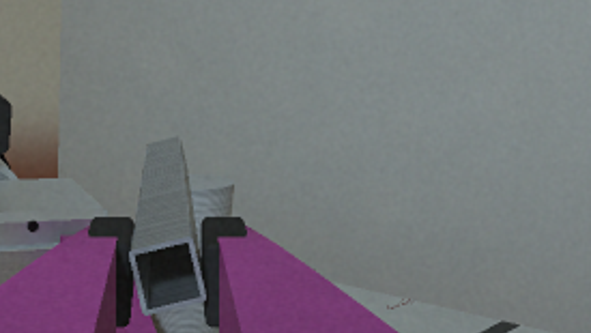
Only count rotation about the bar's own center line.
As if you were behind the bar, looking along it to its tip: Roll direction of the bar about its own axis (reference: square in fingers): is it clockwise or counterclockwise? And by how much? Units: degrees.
counterclockwise, 13 deg
